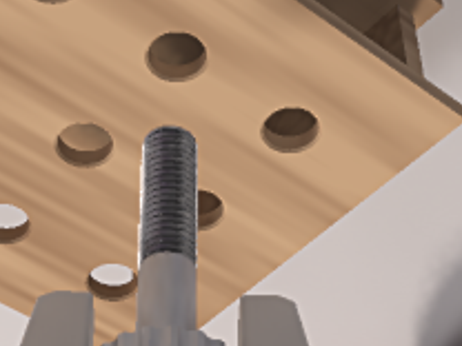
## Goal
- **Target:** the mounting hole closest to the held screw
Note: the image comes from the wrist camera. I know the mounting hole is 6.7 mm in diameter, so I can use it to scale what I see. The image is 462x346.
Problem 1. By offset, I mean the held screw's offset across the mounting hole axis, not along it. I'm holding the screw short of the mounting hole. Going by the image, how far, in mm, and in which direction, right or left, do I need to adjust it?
0.8 mm, right
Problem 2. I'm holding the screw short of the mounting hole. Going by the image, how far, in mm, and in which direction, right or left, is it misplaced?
0.8 mm, left
